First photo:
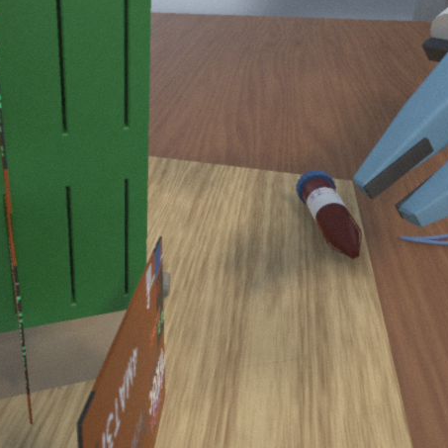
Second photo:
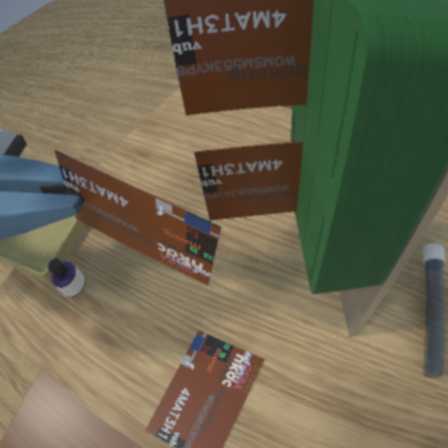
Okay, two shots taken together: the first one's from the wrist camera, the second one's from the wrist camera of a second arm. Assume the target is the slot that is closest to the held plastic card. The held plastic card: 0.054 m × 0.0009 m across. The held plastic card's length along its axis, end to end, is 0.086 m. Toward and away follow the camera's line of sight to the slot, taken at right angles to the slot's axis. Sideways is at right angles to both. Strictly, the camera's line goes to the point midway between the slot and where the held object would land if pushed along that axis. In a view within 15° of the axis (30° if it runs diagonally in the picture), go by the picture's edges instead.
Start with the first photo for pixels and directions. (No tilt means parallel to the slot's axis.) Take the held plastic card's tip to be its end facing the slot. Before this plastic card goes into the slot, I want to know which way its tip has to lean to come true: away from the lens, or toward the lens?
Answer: Toward the lens

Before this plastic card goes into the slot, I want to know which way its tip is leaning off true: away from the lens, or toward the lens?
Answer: Away from the lens

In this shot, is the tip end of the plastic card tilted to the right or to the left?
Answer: It's tilted to the right.

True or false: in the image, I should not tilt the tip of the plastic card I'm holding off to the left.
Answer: False

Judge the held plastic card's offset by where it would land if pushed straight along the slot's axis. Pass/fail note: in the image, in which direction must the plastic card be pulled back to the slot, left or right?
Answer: Right

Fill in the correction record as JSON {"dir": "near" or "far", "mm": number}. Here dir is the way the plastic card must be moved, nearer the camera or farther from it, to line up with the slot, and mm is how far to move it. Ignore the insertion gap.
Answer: {"dir": "far", "mm": 1}

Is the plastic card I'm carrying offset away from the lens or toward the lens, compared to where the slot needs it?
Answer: It's offset toward the lens.
